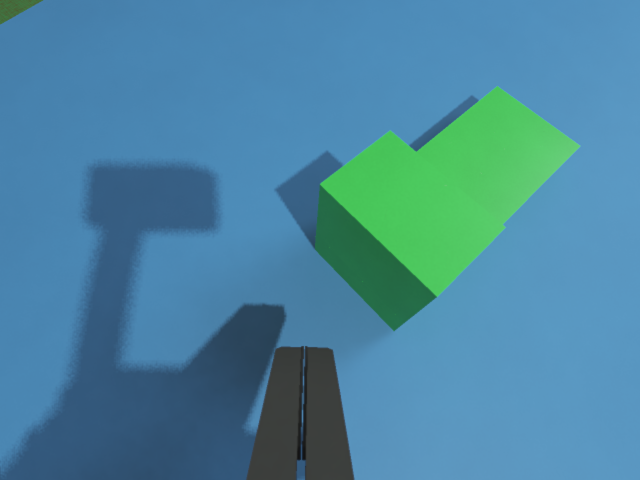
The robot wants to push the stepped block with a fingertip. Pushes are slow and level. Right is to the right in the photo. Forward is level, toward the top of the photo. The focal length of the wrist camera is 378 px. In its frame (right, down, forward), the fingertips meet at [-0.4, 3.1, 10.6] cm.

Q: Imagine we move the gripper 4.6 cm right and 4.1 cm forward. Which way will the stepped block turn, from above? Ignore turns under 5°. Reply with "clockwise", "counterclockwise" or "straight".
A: counterclockwise
